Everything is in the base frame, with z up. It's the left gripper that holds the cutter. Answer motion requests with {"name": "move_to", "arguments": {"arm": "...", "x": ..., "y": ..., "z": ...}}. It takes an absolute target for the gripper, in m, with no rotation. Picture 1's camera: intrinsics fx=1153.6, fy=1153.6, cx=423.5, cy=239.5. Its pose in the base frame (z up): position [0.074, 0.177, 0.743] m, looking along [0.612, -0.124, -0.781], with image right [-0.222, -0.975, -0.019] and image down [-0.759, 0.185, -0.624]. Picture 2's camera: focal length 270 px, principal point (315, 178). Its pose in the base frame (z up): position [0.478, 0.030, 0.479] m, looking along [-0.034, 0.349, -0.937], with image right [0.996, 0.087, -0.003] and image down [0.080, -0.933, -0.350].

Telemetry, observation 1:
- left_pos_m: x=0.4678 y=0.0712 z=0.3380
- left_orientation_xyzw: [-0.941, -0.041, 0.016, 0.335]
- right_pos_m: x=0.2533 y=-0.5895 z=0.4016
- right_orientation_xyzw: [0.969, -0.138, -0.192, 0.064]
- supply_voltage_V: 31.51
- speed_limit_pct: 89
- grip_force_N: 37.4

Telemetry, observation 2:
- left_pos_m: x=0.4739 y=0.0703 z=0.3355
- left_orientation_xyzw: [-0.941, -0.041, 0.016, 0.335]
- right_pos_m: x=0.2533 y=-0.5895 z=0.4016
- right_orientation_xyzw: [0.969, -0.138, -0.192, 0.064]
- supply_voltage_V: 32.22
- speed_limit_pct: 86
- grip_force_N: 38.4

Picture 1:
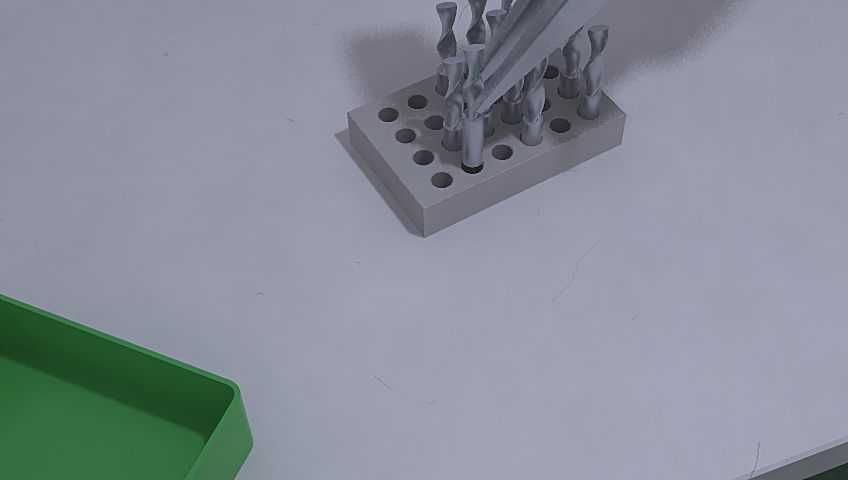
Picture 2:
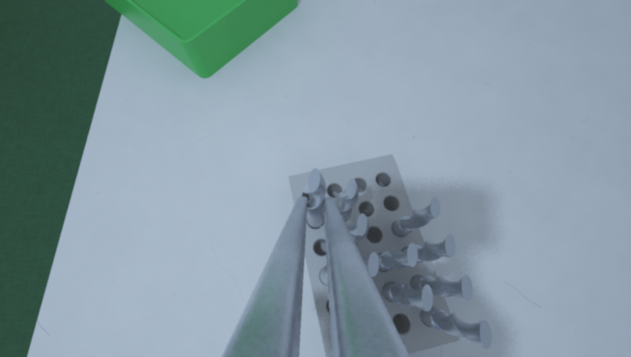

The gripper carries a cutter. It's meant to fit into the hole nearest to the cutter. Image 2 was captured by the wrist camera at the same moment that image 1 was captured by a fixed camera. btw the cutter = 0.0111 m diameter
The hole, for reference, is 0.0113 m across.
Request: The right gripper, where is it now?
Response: x=0.2533 y=-0.5895 z=0.4016

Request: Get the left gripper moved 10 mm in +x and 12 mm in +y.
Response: {"name": "move_to", "arguments": {"arm": "left", "x": 0.4839, "y": 0.0823, "z": 0.3355}}

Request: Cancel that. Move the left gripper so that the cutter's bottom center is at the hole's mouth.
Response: {"name": "move_to", "arguments": {"arm": "left", "x": 0.4739, "y": 0.0704, "z": 0.3323}}
